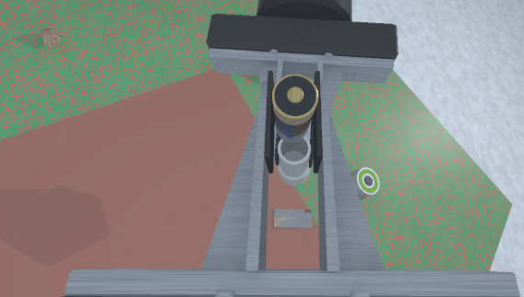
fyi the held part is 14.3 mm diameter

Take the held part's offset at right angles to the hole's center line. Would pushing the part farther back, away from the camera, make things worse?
No

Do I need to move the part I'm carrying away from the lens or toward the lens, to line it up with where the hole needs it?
I need to move it away from the lens.

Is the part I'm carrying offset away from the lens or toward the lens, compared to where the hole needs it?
It's offset toward the lens.

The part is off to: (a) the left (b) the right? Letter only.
a

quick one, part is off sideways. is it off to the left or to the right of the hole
to the left

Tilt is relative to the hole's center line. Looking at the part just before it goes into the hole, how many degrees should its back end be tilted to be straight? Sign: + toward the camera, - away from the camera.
-10.0°
